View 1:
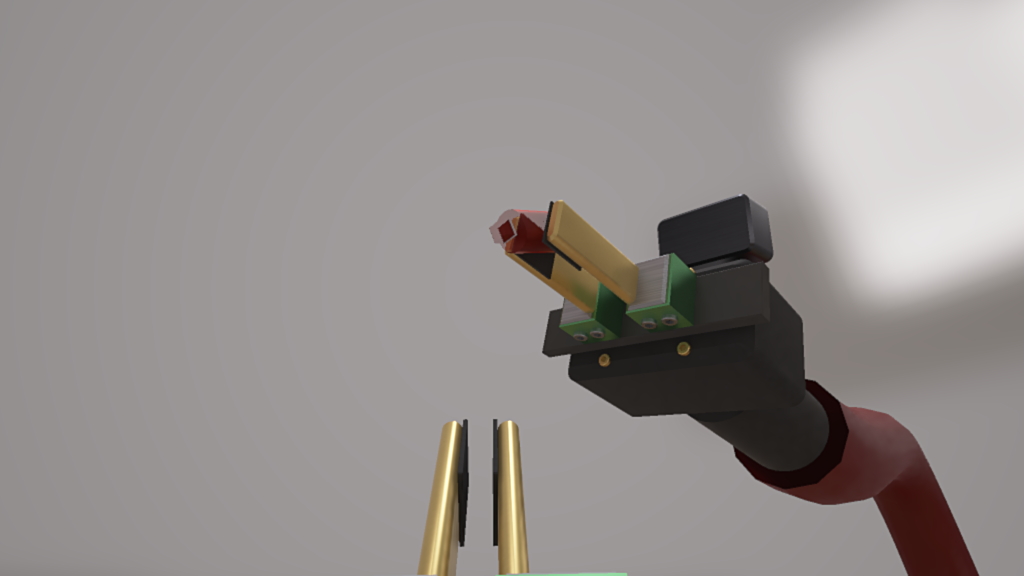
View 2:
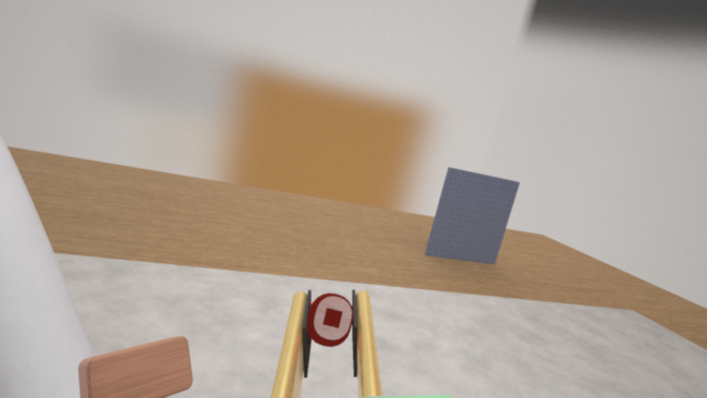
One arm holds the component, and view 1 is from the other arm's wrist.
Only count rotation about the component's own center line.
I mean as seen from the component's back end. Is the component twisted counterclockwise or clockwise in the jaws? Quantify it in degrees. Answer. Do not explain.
14.2° clockwise

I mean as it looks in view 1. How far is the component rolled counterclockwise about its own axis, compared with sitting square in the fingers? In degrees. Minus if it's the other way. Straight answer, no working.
14.2

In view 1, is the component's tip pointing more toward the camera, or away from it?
Toward
